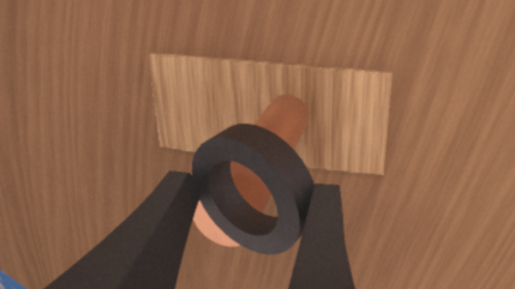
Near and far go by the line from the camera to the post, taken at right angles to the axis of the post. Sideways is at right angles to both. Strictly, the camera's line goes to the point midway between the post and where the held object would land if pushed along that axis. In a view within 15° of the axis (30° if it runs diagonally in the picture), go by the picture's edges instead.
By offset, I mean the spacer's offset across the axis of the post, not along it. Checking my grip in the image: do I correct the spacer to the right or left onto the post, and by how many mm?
Left, 3.0 mm
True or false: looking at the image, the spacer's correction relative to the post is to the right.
False
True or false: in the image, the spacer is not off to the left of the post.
True
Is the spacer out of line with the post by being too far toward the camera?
Yes
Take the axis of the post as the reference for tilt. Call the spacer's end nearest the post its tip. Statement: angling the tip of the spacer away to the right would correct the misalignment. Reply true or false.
false
